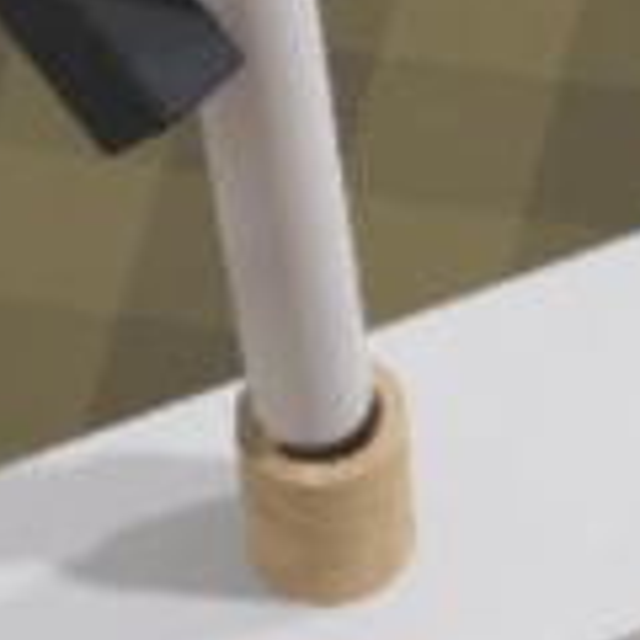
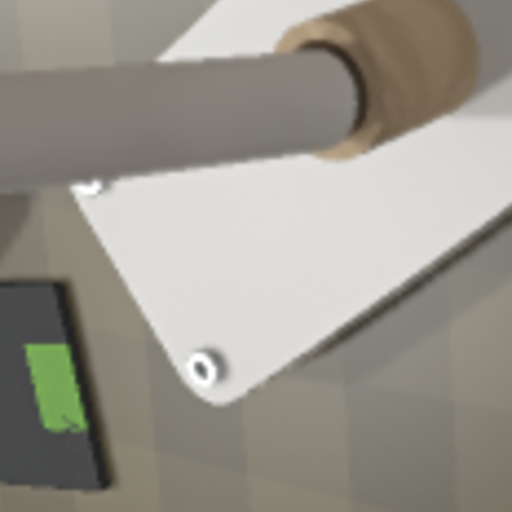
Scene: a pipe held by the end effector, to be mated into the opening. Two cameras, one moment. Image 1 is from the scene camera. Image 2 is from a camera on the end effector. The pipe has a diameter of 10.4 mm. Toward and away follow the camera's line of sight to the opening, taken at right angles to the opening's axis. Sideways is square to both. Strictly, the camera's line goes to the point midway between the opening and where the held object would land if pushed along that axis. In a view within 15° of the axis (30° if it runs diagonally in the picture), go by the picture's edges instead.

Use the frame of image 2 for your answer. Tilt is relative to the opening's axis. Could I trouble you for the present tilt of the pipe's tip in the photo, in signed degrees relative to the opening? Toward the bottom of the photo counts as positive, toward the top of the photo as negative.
+10°
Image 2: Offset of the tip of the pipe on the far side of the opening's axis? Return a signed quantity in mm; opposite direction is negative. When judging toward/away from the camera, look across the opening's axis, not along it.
-0.5
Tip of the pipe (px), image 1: (311, 391)
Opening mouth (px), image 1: (320, 413)
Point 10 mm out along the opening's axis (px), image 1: (313, 343)
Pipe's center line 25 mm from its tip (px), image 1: (289, 256)
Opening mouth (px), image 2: (324, 91)
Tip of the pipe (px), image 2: (315, 101)
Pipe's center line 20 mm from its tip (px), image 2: (183, 115)
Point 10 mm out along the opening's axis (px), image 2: (264, 115)
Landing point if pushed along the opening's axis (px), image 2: (330, 95)
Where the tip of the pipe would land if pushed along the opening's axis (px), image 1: (312, 409)
